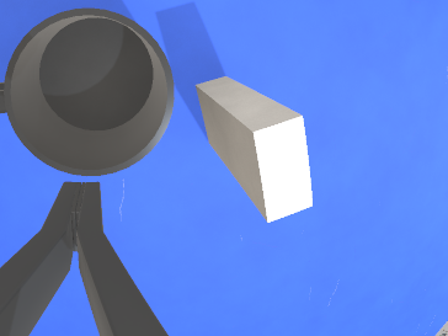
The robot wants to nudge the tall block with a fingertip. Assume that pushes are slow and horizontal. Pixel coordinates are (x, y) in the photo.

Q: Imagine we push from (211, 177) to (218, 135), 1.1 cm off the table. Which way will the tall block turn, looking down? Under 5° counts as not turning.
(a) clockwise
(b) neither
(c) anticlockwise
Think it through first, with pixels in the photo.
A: In the photo, it goes mostly up.
The center of mass is at (243, 133). Projected to the push's height, it's at (221, 113).
The push's line passes through the center of mass.
Pushing up, through the center of mass, slides it with almost no turn.
Answer: b
